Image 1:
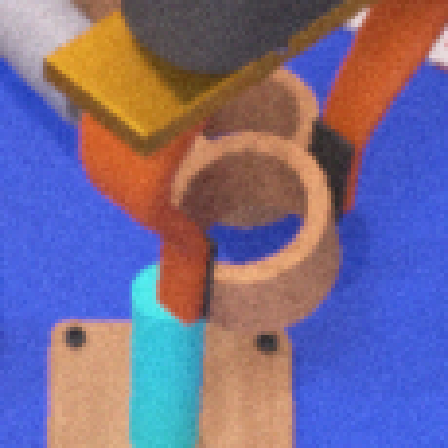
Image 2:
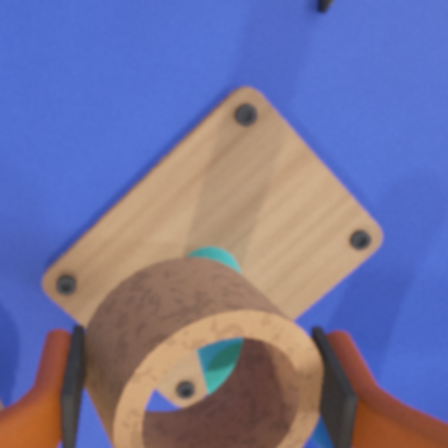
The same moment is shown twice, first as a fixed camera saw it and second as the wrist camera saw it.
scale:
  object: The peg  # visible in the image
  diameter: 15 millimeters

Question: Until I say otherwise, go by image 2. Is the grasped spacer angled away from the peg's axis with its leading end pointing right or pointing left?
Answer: left

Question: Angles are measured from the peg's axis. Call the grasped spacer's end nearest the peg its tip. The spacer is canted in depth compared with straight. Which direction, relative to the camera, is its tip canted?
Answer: Toward the camera

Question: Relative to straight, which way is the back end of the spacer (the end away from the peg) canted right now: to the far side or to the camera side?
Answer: Far side

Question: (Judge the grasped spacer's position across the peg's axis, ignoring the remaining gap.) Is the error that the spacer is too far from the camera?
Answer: No

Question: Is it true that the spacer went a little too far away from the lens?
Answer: No

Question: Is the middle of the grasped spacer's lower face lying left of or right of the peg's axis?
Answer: left

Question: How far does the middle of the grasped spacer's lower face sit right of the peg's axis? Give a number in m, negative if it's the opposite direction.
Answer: -0.010
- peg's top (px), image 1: (170, 291)
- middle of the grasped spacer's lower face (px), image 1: (257, 260)
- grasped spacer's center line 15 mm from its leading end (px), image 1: (247, 221)
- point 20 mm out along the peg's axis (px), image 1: (173, 225)
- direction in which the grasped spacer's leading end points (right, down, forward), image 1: [0.12, 0.35, 0.93]
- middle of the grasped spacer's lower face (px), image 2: (175, 347)
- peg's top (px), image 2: (245, 377)
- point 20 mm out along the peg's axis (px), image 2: (269, 441)
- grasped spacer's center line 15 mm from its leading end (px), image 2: (209, 394)
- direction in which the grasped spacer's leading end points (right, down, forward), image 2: [-0.32, -0.40, 0.86]
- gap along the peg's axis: 0.007 m
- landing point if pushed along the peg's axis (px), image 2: (171, 328)
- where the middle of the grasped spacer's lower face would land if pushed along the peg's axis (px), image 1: (255, 283)

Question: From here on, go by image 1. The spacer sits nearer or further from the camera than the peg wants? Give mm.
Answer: Further, 4 mm.
